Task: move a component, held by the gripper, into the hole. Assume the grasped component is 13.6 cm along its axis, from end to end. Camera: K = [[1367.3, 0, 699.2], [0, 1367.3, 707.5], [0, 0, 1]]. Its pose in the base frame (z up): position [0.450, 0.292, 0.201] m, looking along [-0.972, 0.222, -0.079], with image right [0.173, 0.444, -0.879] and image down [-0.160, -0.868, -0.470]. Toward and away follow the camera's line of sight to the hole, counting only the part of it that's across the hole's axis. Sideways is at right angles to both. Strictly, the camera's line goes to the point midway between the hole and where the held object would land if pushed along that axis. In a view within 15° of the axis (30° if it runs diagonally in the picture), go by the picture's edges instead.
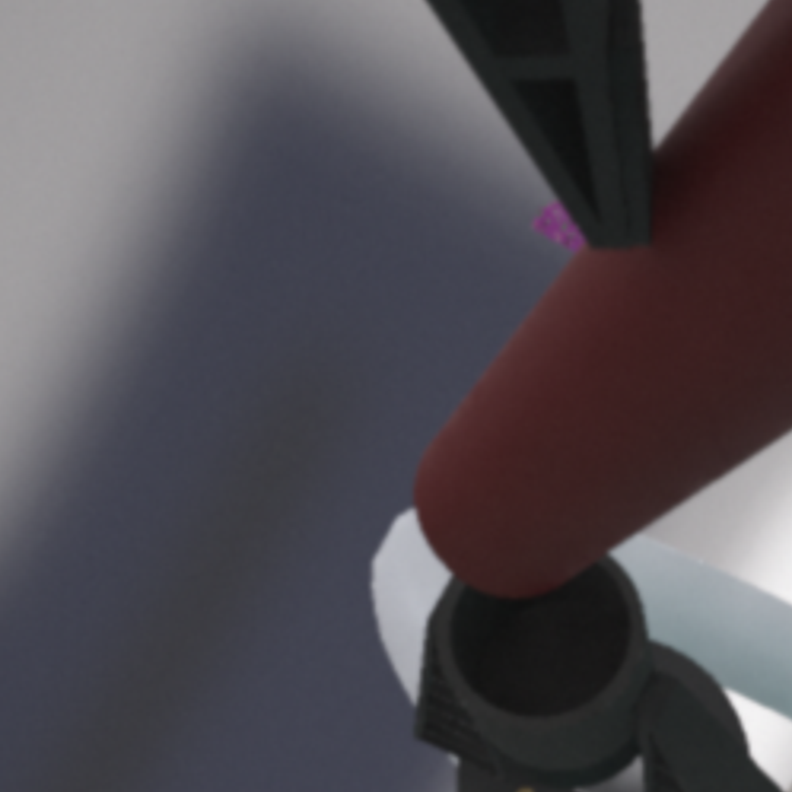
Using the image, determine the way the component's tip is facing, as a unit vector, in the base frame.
[-0.97, -0.09, 0.23]
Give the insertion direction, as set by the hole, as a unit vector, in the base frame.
[-0.98, 0.00, -0.22]
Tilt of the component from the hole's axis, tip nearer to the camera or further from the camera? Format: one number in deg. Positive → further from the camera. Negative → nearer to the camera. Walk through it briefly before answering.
Tip at [508, 503]
50 mm back along its center line: [615, 403]
If it were straight, that would be at [448, 348]
The difference has a component of 91.7 px nearer to the camera
At about 6.91 px/mm, that's 91.7 / 6.91 = 13.3 mm
Its back end leans asin(13.3 / 50) = 15° that way, so its tip points further from the camera
Final answer: 15
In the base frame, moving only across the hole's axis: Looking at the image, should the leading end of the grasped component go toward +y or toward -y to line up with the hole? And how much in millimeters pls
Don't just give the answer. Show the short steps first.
Move to the right ≈ -3.2 mm, along [0.14, 0.75, -0.64]
Move further from the camera ≈ -10.3 mm, along [-0.16, 0.66, 0.74]
y: -3.2 × 0.75 + -10.3 × 0.66 = -9.2 mm
Final answer: -y, 9.2 mm
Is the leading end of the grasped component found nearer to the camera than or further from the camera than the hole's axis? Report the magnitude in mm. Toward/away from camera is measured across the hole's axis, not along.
Further, 10.3 mm
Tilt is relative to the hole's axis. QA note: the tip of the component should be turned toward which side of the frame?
Right
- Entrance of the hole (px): [540, 629]
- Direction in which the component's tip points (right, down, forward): [-0.41, 0.13, 0.90]
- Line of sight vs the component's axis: 23°
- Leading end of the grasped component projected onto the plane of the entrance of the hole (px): [536, 575]
